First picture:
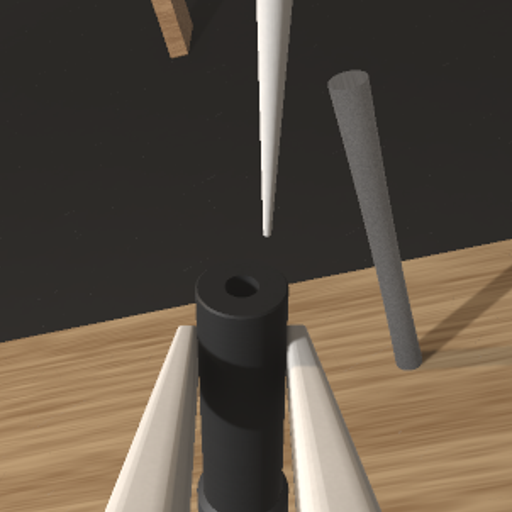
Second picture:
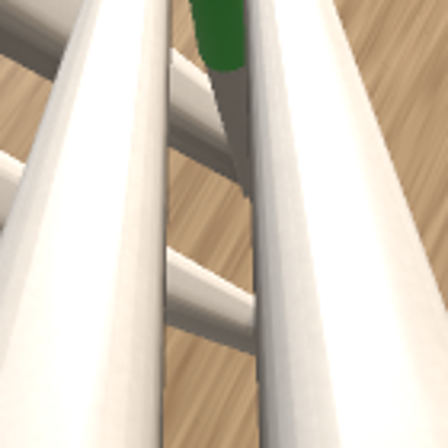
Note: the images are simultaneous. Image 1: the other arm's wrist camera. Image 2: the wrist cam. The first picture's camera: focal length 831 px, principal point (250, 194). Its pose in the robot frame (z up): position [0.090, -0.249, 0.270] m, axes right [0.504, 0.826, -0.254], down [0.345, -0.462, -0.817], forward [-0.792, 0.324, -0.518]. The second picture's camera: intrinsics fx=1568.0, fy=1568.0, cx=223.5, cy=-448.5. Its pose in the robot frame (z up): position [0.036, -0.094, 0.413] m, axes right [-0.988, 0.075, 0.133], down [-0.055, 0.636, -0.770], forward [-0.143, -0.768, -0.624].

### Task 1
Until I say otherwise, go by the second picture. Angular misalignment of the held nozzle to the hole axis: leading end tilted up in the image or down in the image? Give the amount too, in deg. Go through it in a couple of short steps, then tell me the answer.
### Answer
Leading end at (246, 193)
50 mm back along its center line: (228, 63)
If it were straight, that would be at (253, 71)
The difference has a component of 8.5 px up in the image
At about 8.22 px/mm, that's 8.5 / 8.22 = 1.0 mm
Its tail end leans asin(1.0 / 50) = 1° that way, so its leading end points down in the image
Answer: down, 1°
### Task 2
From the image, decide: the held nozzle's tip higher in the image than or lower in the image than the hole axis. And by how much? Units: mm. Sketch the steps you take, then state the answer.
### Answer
Leading end at (246, 193), hole at (355, 270)
Gap along the axis ≈ 24.2 mm
Pushed straight in, it lands at (244, 238)
Its miss has a component of 31.0 px up in the image
Scale that way ≈ 6.8 px/mm
Offset = 31.0 / 6.8 = 4.6 mm
Answer: higher, 4.6 mm
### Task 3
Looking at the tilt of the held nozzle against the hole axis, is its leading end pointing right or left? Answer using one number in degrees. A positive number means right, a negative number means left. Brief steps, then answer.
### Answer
Leading end at (246, 193)
50 mm back along its center line: (228, 63)
If it were straight, that would be at (253, 71)
The difference has a component of 25.4 px left
At about 8.31 px/mm, that's 25.4 / 8.31 = 3.1 mm
Its tail end leans asin(3.1 / 50) = 4° that way, so its leading end points right
Answer: 4
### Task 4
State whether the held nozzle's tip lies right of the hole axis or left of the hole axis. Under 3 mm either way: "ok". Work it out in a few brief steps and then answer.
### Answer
Leading end at (246, 193), hole at (355, 270)
Gap along the axis ≈ 24.2 mm
Pushed straight in, it lands at (244, 238)
Its miss has a component of 109.9 px left
Scale that way ≈ 6.39 px/mm
Offset = 109.9 / 6.39 = 17.2 mm
Answer: left
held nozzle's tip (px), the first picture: (267, 234)
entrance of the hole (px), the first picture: (241, 286)
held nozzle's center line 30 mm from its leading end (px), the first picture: (272, 52)
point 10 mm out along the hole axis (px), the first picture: (241, 242)
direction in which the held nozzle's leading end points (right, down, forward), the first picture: [-0.01, 0.80, 0.60]
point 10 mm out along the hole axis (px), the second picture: (359, 253)
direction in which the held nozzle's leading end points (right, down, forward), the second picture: [0.06, 0.63, 0.77]
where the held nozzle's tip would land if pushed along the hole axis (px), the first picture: (265, 352)
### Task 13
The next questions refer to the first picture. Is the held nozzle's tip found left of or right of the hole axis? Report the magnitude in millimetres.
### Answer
right, 4.1 mm
